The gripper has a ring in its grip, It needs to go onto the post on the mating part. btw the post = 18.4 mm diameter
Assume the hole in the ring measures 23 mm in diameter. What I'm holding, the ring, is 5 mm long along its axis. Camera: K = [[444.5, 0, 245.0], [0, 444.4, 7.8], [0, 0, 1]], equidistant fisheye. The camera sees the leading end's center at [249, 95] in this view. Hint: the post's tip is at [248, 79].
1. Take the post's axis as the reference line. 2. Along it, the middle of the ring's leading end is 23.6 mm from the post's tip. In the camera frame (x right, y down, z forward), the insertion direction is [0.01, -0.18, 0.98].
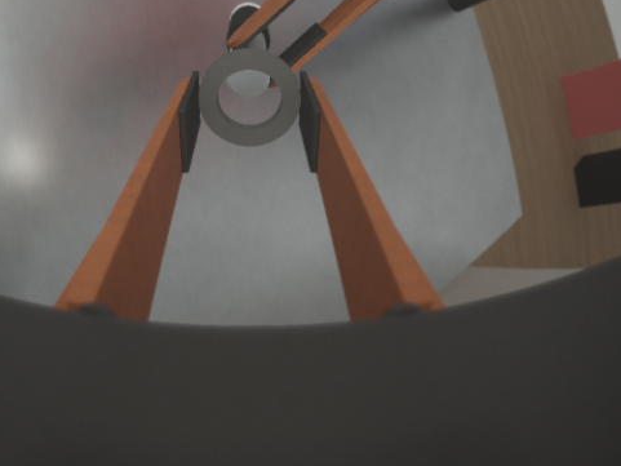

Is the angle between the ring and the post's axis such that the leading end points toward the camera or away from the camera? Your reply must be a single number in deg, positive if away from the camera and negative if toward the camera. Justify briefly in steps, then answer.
If it were straight, the ring would be seen about 22° from end-on
It's seen about 20° from end-on
Its back end leans 22 - 20 = 2° toward the camera, so its leading end points away from the camera
Final answer: 2
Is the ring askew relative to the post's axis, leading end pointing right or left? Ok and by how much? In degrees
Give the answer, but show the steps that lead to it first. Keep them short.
Leading end at [249, 95]
10 mm back along its center line: [249, 105]
If it were straight, that would be at [249, 106]
The difference has a component of 0.6 px left
At about 2.94 px/mm, that's 0.6 / 2.94 = 0.2 mm
Its back end leans asin(0.2 / 10) = 1° that way, so its leading end points right
Final answer: right, 1 deg
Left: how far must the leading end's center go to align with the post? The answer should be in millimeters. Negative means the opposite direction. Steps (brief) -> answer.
Leading end at [249, 95], post at [248, 79]
Gap along the axis ≈ 23.6 mm
Pushed straight on, it lands at [249, 74]
Its miss has a component of 1.7 px right
Scale that way ≈ 2.42 px/mm
Offset = 1.7 / 2.42 = 0.7 mm
Final answer: 0.7
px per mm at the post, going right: 2.4
